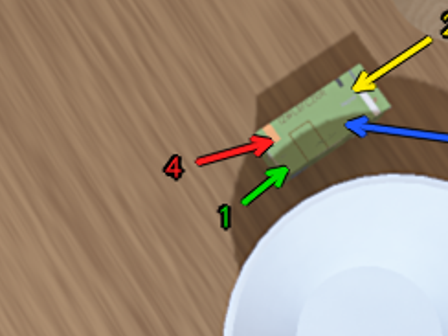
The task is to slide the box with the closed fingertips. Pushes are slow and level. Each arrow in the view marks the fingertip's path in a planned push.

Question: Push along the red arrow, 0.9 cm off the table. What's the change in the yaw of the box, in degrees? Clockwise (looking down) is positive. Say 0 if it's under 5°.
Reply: 0
